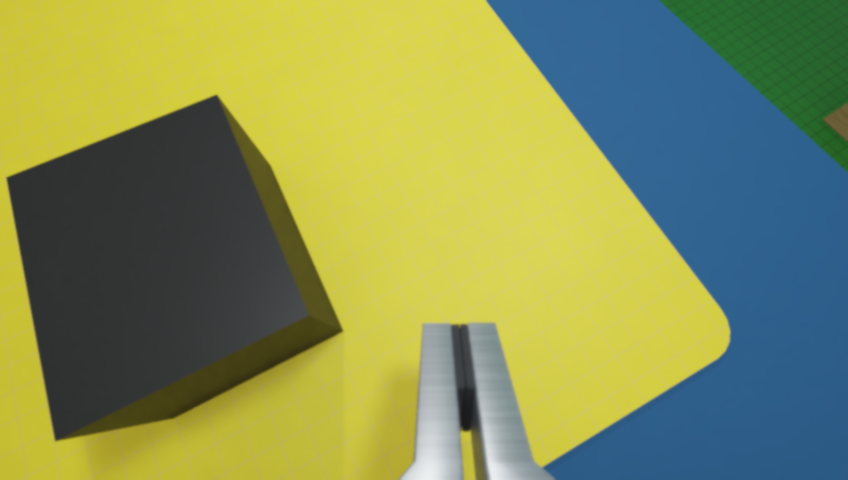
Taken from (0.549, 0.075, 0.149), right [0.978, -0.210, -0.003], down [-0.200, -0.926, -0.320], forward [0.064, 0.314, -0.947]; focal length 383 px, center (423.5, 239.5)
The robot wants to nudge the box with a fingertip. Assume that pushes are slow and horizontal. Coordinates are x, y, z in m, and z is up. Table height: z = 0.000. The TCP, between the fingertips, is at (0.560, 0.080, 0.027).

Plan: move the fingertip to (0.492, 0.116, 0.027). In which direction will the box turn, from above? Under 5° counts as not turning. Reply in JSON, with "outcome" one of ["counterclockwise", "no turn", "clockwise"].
{"outcome": "clockwise"}

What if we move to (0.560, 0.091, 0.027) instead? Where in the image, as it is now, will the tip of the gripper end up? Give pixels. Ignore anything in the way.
(449, 310)

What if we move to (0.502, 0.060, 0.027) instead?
(275, 463)
